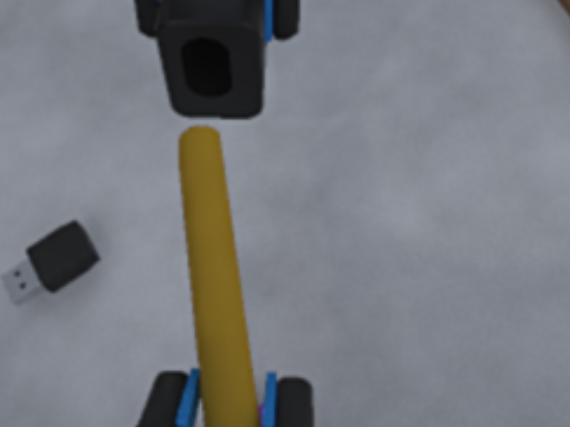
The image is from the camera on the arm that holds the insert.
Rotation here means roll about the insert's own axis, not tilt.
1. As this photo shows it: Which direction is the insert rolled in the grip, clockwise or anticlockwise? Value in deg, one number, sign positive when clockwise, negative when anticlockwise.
7
